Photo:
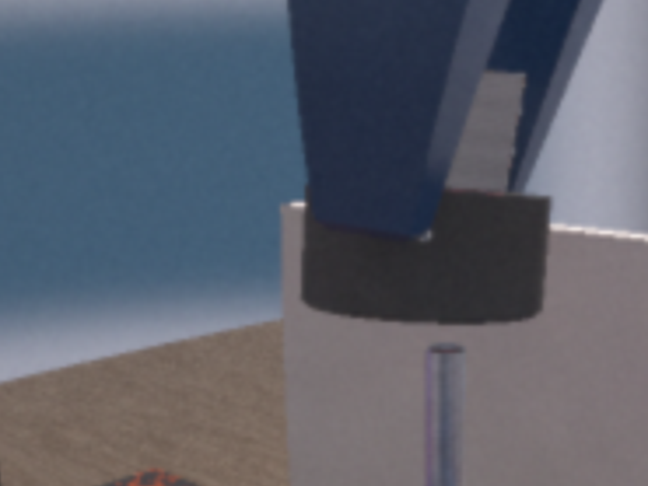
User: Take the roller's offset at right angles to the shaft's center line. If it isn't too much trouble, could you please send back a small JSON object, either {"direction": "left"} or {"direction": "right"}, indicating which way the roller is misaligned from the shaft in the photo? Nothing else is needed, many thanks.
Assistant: {"direction": "left"}
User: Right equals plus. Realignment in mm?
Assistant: 3.9 mm
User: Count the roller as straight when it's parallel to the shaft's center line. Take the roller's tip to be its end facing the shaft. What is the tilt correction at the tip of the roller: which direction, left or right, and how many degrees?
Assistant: Right, 2°
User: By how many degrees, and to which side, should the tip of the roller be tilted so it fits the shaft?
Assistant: 2° to the right
